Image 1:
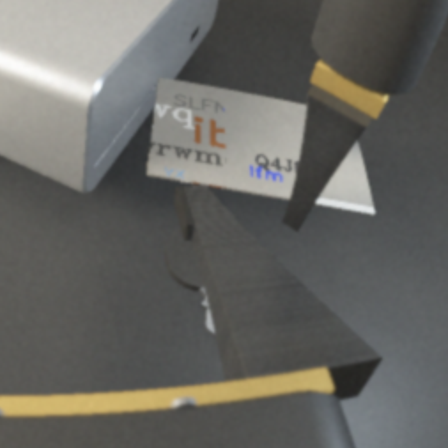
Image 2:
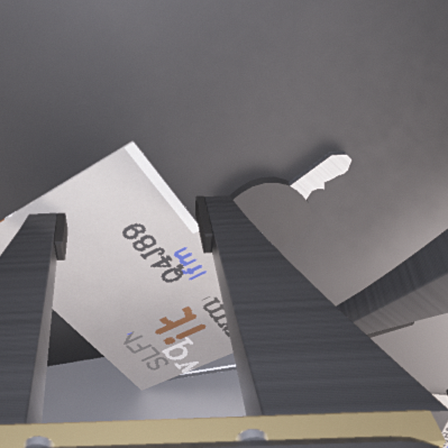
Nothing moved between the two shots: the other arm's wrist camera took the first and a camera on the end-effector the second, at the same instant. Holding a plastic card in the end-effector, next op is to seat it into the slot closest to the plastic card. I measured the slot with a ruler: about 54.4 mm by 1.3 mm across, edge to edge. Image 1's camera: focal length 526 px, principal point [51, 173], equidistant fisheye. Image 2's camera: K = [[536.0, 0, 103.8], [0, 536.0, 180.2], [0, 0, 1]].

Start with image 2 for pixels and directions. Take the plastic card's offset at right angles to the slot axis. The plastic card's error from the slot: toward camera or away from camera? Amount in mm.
Toward camera, 3 mm.
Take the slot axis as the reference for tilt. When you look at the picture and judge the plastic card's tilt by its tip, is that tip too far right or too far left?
The tip is too far right.
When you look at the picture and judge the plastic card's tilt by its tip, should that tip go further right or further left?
The tip should go further left.
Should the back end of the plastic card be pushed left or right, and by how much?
Right, 19°
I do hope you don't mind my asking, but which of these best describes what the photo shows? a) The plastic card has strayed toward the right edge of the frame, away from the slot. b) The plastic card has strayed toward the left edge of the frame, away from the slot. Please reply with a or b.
b
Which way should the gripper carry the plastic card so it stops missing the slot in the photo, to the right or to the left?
It should carry it to the right.
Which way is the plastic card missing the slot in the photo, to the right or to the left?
It's missing it to the left.
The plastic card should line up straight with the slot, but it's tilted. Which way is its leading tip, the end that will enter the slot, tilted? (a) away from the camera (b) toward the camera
b
